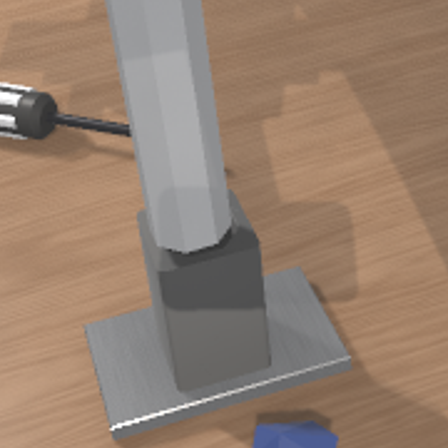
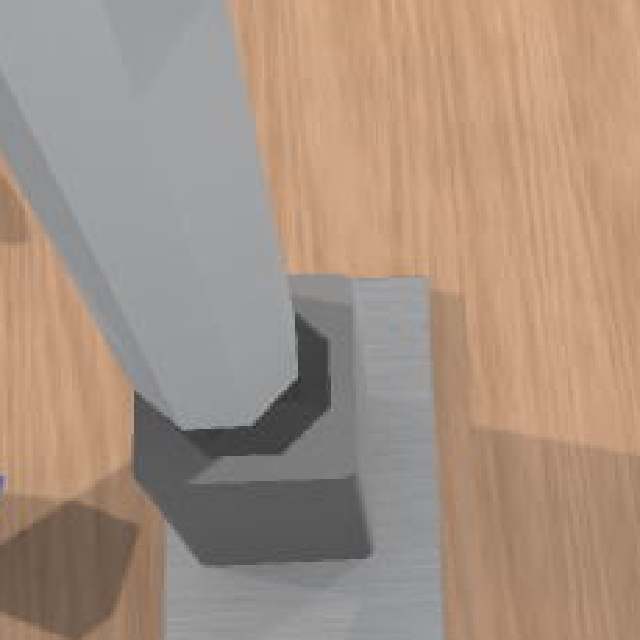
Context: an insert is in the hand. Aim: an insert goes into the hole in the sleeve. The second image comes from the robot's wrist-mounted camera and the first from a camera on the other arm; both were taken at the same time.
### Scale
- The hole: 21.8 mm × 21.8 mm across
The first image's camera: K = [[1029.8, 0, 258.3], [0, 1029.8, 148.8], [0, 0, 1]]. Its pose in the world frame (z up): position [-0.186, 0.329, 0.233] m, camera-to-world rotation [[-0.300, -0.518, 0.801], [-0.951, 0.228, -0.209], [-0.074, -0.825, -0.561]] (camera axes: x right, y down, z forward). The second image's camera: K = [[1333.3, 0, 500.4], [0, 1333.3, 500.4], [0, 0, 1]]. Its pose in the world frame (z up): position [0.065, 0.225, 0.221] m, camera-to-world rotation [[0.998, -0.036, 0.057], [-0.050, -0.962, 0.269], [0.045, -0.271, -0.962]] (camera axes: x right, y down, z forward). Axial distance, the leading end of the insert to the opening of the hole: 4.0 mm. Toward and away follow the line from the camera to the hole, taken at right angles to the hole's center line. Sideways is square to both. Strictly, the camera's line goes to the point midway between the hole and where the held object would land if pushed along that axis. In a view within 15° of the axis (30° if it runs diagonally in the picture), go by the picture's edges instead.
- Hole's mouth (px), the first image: (196, 228)
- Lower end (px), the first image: (190, 226)
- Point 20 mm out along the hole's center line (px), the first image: (188, 170)
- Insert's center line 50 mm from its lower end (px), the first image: (164, 68)
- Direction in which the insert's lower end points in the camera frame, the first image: [0.09, 0.83, 0.55]
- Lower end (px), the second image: (214, 351)
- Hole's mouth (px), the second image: (244, 377)
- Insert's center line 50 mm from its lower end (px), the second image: (137, 144)
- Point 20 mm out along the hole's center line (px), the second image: (221, 316)
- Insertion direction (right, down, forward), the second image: [-0.04, 0.27, 0.96]
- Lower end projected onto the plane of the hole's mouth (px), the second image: (218, 362)
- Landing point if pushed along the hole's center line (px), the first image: (191, 237)

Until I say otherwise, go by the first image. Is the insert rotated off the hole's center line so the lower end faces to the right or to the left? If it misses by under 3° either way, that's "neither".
neither

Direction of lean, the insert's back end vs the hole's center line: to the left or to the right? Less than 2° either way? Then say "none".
none

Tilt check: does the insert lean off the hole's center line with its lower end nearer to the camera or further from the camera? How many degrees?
Nearer, 1°

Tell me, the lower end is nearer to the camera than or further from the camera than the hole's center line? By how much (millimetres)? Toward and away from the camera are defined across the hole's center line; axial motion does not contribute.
Nearer, 3.8 mm

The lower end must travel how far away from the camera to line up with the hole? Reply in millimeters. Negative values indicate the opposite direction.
3.8

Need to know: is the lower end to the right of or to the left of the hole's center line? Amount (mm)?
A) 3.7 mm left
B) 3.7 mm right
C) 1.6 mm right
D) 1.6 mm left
D

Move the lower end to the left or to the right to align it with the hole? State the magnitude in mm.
Right, 1.6 mm
